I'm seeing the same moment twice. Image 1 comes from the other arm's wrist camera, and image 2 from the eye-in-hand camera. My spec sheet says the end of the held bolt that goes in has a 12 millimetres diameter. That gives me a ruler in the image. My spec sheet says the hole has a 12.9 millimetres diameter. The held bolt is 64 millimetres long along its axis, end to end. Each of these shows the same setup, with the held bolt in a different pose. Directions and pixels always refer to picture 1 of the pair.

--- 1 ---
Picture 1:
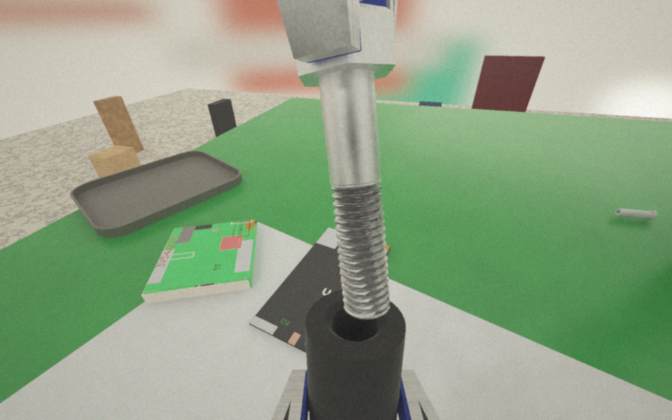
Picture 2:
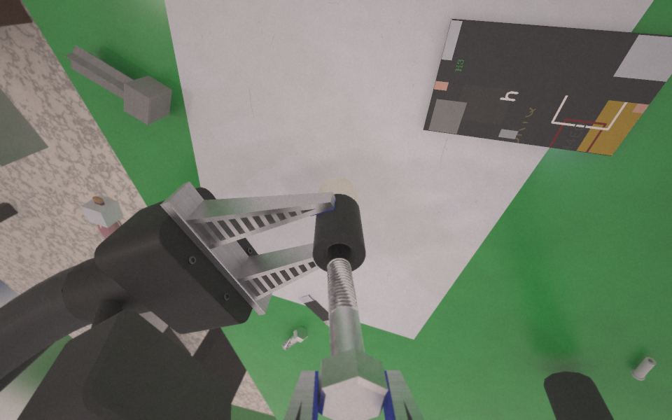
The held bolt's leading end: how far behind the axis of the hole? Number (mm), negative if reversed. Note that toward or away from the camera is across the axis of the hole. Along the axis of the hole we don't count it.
-1

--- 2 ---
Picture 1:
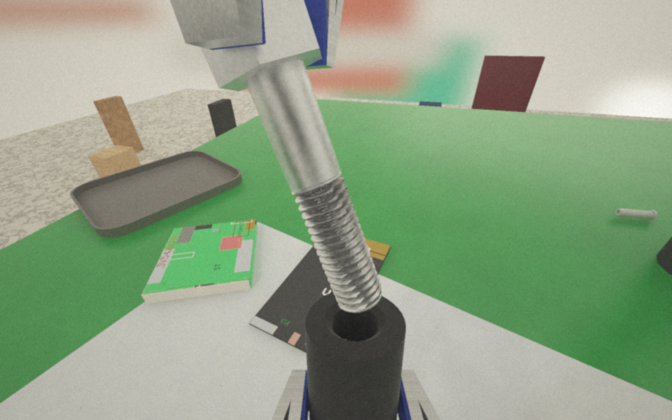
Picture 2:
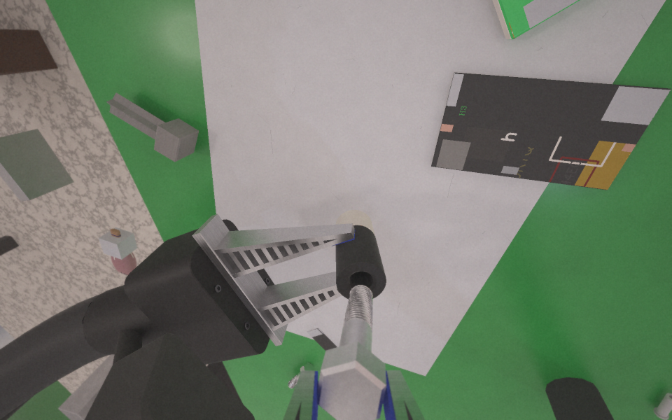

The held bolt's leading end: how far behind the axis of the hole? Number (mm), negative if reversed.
-1

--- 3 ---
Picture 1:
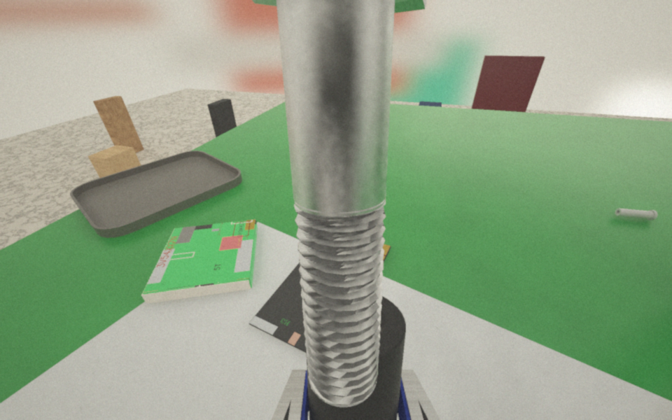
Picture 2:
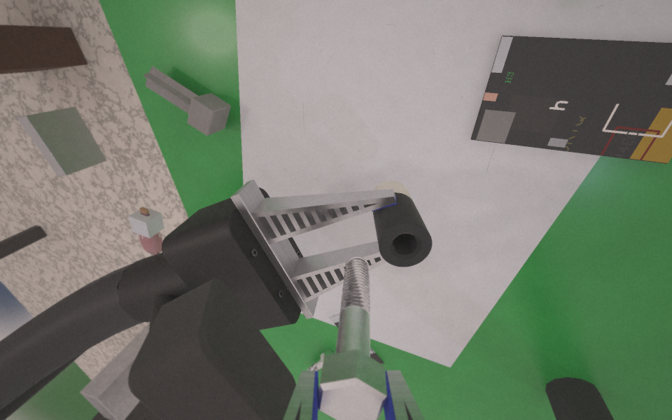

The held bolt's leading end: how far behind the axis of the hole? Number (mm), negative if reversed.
-25

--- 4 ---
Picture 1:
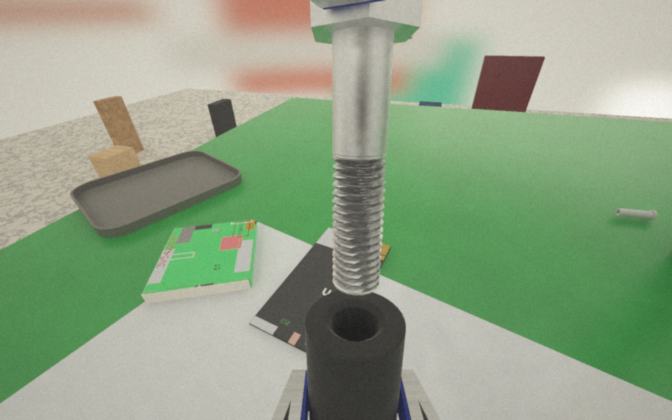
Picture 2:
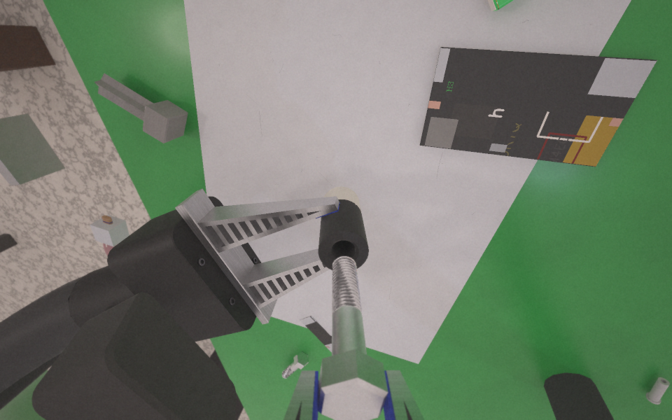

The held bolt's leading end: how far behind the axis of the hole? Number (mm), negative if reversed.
0
